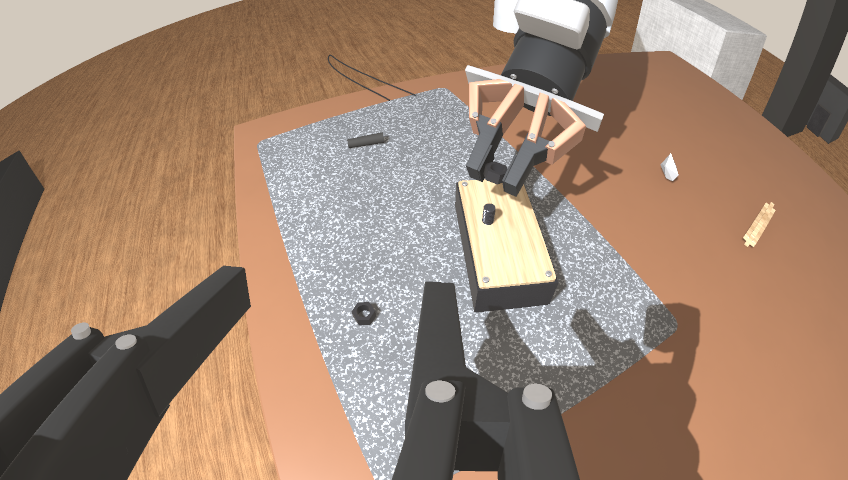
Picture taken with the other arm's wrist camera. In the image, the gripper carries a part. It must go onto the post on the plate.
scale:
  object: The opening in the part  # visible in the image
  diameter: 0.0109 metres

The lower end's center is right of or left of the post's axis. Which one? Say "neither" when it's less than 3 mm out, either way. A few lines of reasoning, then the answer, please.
Lower end at (494, 177), post at (489, 207)
Gap along the axis ≈ 31.4 mm
Pushed straight on, it lands at (490, 207)
Its miss has a component of 1.1 px right
Scale that way ≈ 1.25 px/mm
Offset = 1.1 / 1.25 = 0.9 mm
So: neither
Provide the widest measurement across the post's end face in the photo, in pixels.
12 px
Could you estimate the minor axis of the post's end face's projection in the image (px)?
8 px
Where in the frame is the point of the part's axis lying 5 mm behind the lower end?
(496, 172)
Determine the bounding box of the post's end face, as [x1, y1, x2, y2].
[483, 203, 495, 211]
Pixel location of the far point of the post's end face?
(490, 203)
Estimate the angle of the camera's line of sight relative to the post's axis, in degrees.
46 degrees
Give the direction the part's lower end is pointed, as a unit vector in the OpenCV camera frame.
[-0.12, 0.73, 0.67]
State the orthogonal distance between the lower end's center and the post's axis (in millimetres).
0.9 mm
